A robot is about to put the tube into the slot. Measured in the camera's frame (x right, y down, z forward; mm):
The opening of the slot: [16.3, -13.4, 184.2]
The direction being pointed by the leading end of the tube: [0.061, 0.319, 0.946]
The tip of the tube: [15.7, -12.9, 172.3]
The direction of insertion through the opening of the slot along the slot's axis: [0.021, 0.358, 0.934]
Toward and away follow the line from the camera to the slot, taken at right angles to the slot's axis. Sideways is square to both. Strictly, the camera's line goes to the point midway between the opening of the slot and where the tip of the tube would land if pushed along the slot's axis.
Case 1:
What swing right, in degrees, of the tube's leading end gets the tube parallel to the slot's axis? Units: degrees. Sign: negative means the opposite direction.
-2
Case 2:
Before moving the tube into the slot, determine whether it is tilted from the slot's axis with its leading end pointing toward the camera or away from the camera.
away
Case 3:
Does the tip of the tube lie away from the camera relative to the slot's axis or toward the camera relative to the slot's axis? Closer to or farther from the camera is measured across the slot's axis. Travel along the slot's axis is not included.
toward
